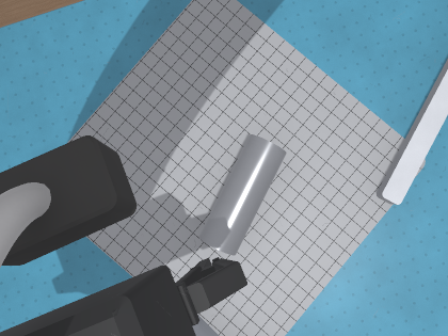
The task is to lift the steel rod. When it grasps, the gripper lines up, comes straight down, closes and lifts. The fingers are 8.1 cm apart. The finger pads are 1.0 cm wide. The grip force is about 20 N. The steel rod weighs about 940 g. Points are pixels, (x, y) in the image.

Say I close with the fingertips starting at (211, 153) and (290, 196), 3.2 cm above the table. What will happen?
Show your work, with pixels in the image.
Way in: clear.
The fingers overlap it by 0.7 cm from their tips.
They meet a corner or a slope.
That's too steep for friction to hold.
Answer: It slips out of the fingers as they lift.
